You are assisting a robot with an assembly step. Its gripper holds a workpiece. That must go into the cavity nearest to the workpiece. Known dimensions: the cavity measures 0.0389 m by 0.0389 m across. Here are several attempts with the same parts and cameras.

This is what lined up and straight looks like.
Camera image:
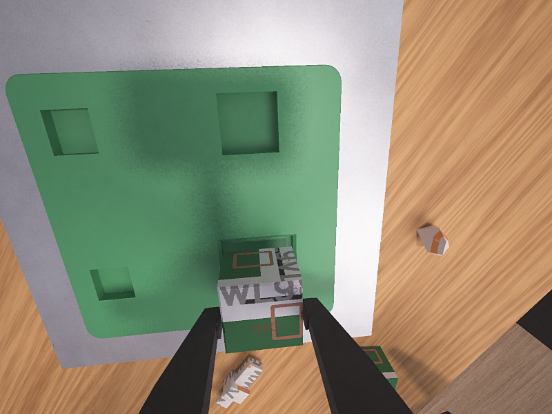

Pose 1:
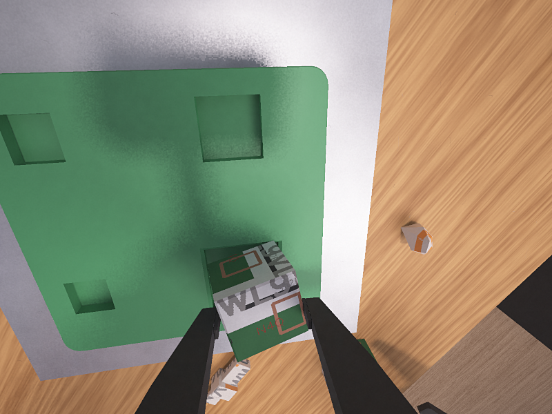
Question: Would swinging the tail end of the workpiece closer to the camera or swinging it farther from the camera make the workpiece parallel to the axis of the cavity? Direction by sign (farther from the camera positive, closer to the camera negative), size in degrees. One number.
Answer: +3
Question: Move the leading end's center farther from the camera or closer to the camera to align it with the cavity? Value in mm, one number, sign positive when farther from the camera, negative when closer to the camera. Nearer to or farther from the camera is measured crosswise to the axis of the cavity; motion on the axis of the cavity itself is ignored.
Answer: +1.8
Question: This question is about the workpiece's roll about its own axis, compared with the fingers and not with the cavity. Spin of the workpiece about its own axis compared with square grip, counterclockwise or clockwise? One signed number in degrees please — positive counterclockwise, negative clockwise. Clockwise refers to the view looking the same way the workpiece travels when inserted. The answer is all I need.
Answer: +10

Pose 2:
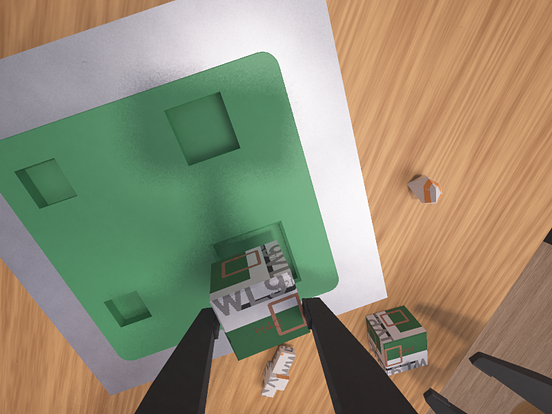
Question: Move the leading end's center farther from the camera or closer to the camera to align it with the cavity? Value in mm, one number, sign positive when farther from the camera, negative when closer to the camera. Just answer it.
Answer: -0.8
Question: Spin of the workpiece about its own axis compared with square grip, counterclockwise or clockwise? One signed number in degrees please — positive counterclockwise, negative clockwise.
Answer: +14

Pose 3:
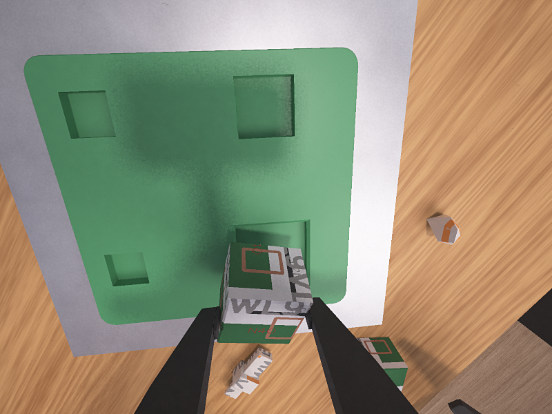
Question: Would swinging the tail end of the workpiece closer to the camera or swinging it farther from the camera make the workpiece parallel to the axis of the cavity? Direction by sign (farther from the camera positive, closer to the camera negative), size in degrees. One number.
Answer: -20
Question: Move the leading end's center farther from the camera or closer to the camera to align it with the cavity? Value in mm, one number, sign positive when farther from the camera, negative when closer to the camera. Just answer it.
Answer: +0.8
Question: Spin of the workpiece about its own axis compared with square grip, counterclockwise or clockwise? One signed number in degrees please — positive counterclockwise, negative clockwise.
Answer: -15

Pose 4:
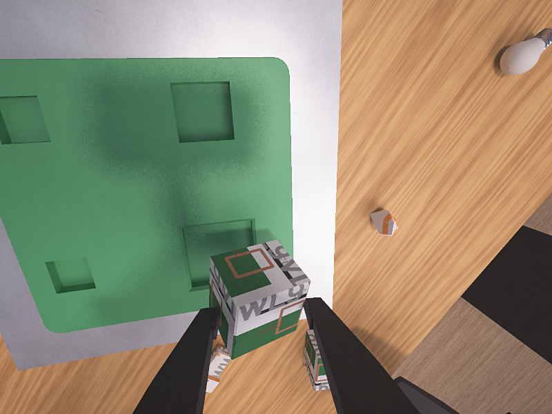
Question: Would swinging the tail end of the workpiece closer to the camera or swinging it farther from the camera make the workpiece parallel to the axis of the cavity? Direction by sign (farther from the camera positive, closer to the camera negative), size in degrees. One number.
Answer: -17
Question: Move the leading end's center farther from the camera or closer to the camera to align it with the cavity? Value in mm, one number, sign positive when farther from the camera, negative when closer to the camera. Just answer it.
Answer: +0.2
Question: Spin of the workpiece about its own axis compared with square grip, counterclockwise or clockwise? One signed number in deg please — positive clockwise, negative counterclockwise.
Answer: +10

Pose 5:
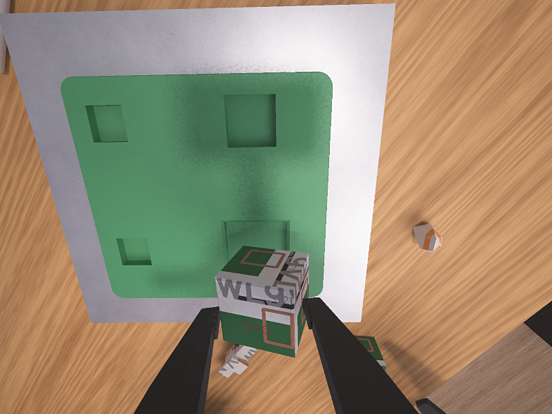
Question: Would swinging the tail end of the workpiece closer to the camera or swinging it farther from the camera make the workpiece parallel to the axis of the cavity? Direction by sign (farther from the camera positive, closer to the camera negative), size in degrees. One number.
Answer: -2
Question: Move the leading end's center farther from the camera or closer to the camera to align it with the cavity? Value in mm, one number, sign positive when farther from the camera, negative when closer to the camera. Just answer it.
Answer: +1.3
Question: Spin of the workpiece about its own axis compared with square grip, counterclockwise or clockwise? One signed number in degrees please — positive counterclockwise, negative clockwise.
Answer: 0

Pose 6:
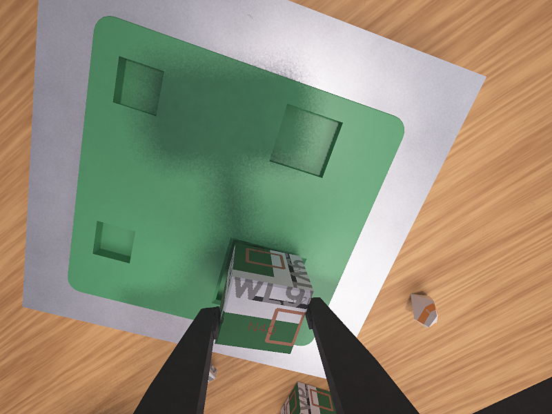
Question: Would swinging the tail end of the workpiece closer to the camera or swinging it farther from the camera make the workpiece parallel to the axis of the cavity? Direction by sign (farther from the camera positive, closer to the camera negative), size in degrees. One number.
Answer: -1
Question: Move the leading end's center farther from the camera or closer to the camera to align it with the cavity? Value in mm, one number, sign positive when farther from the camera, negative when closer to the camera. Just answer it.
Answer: +4.5
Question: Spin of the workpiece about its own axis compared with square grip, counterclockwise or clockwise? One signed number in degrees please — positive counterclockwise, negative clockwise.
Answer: -18

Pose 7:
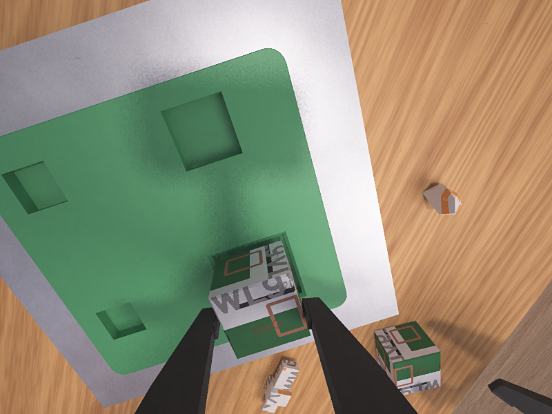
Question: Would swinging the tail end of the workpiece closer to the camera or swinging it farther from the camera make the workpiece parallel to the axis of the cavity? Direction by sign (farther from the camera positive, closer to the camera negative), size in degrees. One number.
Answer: 0
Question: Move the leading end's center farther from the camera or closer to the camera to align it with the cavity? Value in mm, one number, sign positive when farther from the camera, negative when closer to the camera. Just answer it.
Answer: 0.0
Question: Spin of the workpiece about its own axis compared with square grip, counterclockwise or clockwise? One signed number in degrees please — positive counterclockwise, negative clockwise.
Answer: +15
